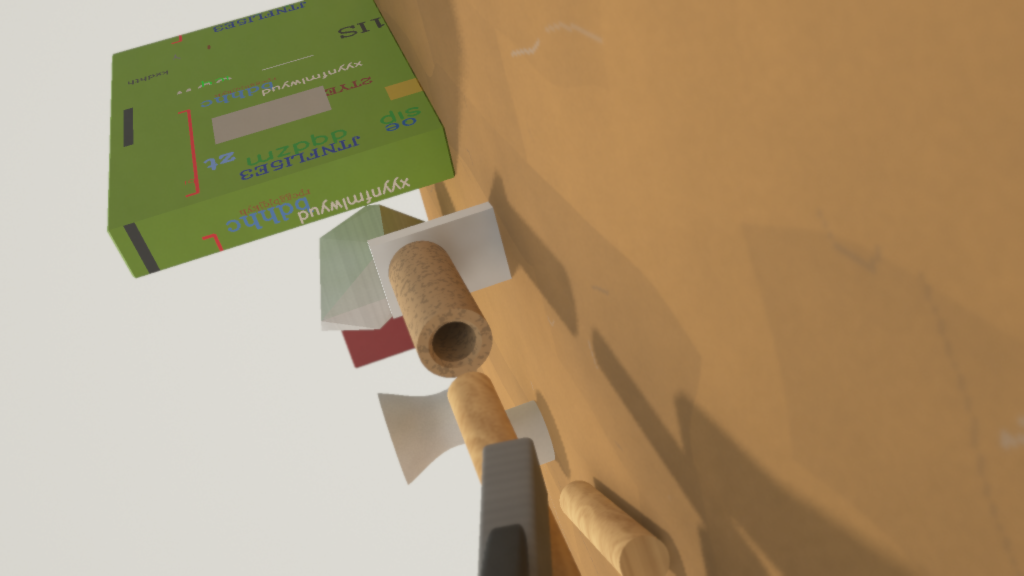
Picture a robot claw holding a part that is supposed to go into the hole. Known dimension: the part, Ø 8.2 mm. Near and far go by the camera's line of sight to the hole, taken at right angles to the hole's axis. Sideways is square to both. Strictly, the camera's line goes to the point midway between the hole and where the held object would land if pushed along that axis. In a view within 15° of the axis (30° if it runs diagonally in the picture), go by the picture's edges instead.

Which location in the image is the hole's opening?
[455, 343]
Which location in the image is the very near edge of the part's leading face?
[462, 374]
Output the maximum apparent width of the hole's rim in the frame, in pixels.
45
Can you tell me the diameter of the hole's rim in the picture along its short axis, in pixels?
39
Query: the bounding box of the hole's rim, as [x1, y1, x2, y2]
[433, 323, 477, 364]
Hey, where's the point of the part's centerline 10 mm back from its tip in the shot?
[484, 425]
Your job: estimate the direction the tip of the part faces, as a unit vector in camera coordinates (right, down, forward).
[-0.28, -0.48, 0.83]
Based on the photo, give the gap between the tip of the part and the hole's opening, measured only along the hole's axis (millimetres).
13
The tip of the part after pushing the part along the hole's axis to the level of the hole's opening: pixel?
[455, 358]
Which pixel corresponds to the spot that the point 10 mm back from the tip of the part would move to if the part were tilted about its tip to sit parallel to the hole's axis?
[483, 419]
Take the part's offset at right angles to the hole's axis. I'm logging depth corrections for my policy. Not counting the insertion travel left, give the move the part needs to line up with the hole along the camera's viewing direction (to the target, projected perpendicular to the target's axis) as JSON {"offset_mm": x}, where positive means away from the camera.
{"offset_mm": -3}
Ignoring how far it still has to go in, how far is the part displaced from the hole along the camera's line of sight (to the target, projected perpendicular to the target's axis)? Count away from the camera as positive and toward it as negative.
+3 mm
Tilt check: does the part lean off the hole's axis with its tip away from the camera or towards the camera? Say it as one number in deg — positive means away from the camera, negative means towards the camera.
-6
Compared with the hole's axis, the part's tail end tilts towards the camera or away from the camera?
Away
